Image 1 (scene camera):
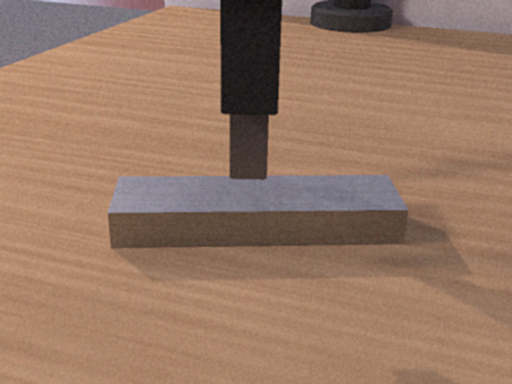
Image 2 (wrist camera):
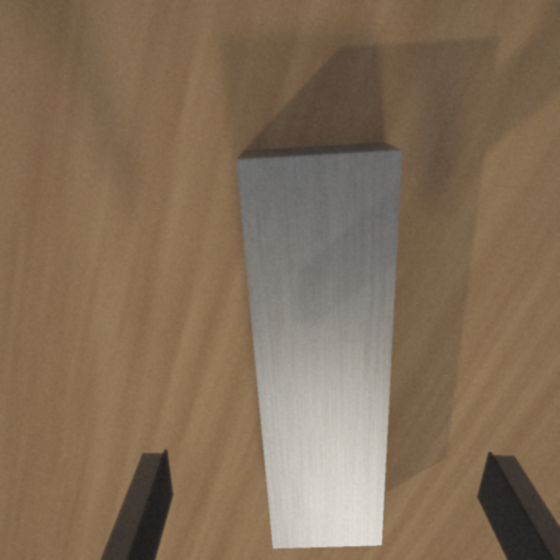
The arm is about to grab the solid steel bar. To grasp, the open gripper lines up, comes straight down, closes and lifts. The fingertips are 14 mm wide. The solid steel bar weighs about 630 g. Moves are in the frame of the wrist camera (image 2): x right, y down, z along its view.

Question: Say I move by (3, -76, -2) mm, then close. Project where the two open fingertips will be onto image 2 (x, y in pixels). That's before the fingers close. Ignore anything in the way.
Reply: (183, 140) and (501, 141)

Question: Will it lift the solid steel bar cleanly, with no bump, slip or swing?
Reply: No.
